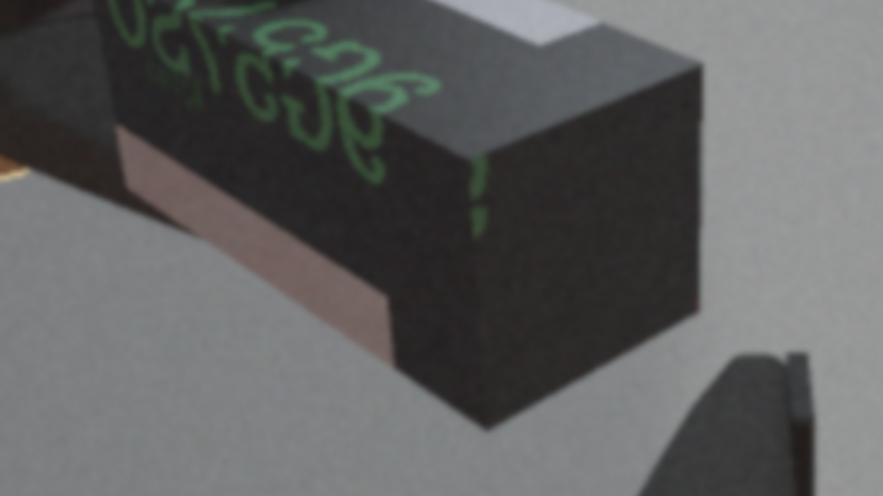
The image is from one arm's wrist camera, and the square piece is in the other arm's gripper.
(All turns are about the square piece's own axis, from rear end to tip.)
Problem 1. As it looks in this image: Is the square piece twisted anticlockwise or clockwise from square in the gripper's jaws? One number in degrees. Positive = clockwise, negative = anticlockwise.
-6
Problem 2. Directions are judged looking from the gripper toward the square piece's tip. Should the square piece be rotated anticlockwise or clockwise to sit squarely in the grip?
anticlockwise
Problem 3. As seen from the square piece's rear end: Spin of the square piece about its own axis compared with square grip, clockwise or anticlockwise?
clockwise
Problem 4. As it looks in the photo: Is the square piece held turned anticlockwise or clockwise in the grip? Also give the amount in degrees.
6° anticlockwise
